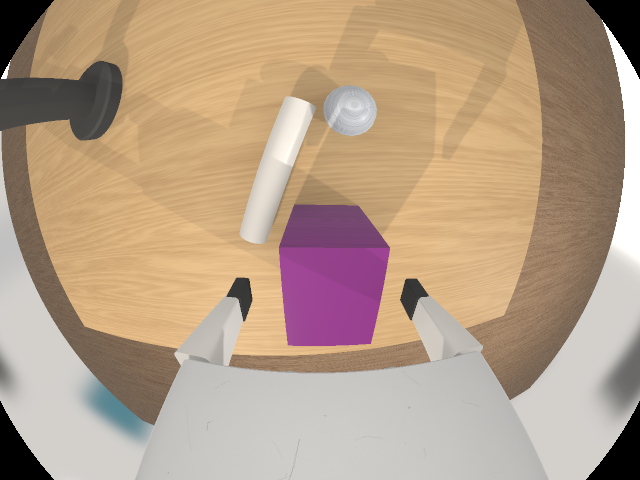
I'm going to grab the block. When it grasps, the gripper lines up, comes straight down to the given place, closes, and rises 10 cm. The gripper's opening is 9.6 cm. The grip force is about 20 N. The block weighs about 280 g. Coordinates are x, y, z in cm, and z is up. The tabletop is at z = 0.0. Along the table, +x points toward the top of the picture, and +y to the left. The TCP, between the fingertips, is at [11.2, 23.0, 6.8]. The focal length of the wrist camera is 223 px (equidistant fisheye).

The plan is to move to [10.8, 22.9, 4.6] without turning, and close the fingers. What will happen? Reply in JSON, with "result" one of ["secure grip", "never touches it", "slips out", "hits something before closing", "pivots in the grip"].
{"result": "secure grip"}

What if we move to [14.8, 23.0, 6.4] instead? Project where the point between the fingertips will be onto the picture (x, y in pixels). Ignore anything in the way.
[329, 234]

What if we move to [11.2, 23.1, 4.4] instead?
[325, 271]

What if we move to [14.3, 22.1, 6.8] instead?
[345, 244]

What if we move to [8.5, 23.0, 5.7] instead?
[326, 312]
